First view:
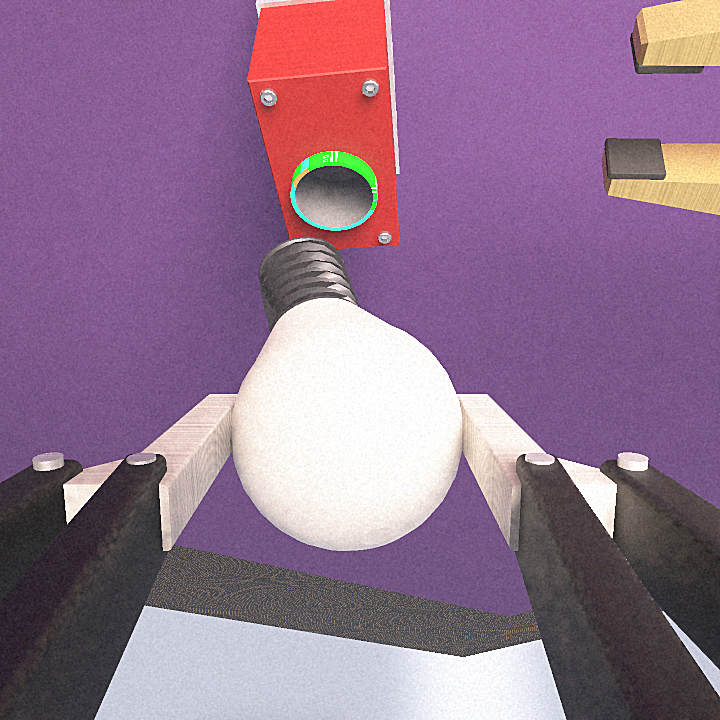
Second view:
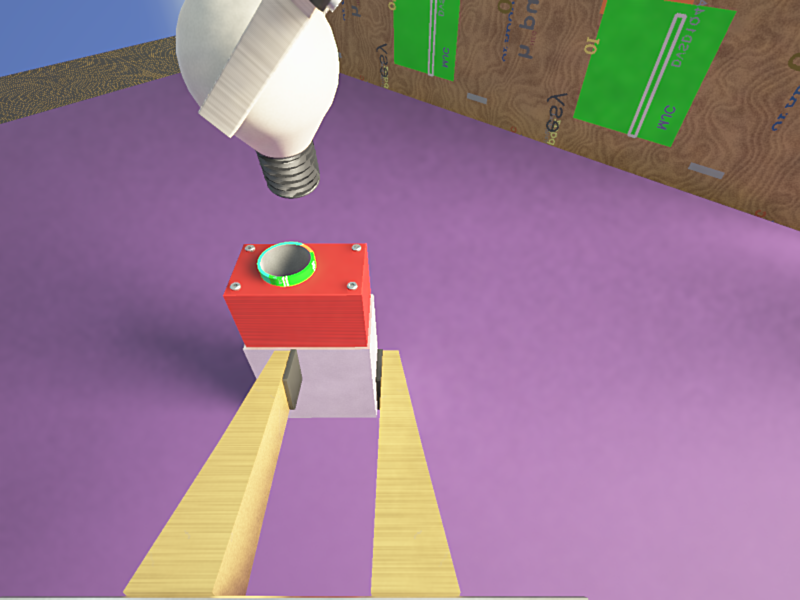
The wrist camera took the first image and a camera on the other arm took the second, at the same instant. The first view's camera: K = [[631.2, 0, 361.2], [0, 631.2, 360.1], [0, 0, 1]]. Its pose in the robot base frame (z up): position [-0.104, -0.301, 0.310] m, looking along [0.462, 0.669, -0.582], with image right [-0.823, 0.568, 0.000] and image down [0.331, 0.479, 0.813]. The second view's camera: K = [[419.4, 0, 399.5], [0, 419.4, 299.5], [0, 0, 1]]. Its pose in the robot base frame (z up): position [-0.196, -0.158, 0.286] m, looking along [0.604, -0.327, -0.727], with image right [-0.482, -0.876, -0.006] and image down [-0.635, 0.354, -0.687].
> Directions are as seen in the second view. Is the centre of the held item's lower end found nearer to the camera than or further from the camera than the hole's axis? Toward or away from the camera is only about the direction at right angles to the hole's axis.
Further

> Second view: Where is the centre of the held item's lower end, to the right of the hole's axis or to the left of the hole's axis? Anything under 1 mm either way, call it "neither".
Right

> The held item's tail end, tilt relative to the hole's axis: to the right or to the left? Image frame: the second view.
Left

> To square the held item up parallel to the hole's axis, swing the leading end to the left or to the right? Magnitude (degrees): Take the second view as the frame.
Left, 3 degrees

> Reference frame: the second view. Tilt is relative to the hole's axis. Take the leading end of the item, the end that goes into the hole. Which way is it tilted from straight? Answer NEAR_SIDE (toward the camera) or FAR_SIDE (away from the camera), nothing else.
FAR_SIDE

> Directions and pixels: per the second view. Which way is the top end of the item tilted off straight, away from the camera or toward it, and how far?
Toward the camera, 15 degrees

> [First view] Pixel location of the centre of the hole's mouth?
(334, 197)

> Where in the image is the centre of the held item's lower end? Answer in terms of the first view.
(300, 268)

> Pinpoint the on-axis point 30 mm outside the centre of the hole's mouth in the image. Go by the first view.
(331, 259)

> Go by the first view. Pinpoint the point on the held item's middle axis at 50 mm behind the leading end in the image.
(339, 403)

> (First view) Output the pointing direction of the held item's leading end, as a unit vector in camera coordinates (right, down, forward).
[-0.25, -0.75, 0.61]

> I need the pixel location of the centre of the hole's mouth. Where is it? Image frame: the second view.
(286, 259)

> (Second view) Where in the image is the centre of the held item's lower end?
(294, 180)

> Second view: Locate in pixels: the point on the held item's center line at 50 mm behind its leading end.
(267, 83)

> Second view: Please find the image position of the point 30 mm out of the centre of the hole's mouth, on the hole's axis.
(273, 213)

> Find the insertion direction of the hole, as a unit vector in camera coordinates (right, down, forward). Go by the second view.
[0.01, 0.69, 0.73]

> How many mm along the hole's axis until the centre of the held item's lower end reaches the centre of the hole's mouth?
44 mm

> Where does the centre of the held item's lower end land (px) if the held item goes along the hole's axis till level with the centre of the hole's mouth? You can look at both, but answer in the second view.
(309, 250)

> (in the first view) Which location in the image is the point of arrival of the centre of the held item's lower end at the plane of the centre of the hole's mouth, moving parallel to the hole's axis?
(307, 172)
